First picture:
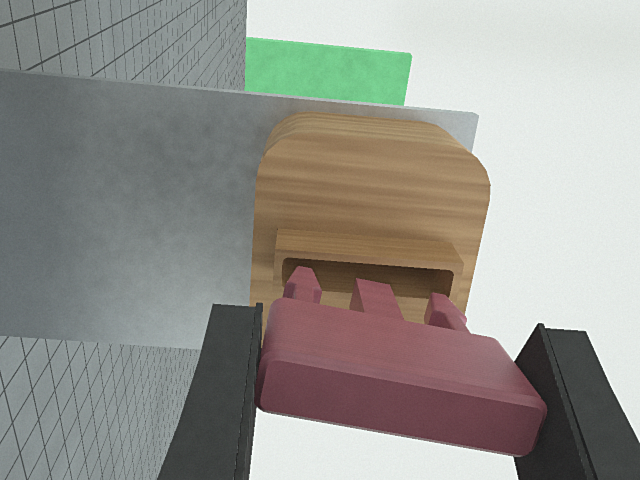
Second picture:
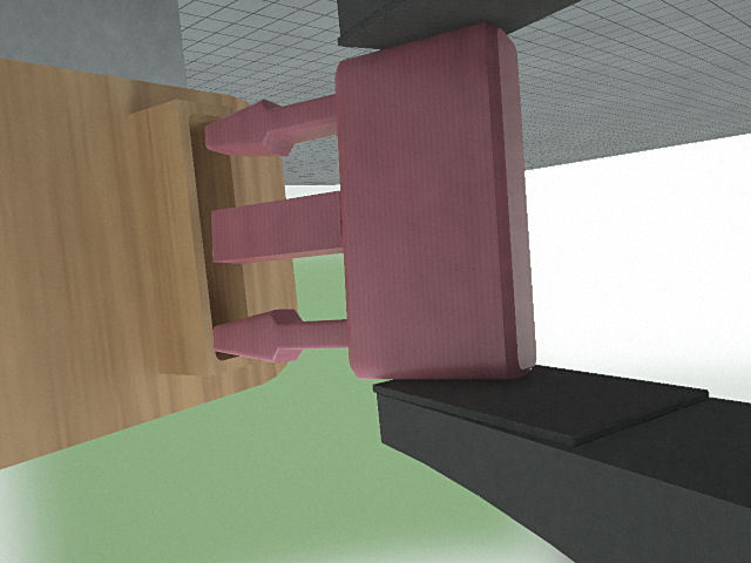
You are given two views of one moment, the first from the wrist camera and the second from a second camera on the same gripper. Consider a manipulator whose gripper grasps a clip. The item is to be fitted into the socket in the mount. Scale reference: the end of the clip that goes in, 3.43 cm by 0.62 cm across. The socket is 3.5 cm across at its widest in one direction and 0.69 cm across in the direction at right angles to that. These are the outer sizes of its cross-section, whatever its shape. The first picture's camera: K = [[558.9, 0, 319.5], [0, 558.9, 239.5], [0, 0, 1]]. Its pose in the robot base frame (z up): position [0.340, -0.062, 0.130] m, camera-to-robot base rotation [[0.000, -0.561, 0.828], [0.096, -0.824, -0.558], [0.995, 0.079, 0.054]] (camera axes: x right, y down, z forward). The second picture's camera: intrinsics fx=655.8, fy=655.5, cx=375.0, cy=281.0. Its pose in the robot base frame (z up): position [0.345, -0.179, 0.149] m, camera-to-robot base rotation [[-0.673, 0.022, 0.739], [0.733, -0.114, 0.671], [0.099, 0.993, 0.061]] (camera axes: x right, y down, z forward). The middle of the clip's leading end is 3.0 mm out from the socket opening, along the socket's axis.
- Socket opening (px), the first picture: (367, 279)
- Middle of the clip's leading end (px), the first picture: (369, 294)
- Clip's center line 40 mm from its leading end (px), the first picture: (400, 403)
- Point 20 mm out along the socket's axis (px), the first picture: (379, 331)
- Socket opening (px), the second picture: (221, 237)
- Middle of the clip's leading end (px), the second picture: (225, 238)
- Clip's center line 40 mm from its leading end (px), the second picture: (504, 201)
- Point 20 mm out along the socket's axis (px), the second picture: (328, 224)
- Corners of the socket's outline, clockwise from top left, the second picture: (187, 112), (225, 117), (252, 352), (216, 362)
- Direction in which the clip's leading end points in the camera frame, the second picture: [-0.88, 0.07, 0.48]
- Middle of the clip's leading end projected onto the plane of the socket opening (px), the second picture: (210, 240)
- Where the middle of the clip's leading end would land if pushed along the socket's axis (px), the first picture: (367, 288)
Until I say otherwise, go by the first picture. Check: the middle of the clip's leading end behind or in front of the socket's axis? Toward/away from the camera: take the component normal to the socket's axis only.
Behind
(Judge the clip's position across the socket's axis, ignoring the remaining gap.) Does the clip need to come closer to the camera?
Yes.
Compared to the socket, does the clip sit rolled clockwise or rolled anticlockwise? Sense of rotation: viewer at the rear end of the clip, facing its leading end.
Clockwise
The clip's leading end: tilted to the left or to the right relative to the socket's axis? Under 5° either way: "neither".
neither
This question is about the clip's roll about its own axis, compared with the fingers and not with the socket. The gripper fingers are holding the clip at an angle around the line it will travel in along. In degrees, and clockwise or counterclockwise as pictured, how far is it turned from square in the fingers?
7 degrees, clockwise
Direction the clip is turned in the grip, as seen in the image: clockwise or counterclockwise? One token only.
clockwise
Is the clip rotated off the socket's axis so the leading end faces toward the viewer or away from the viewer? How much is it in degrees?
Away, 7°
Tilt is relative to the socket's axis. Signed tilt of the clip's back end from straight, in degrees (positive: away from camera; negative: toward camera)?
-7°
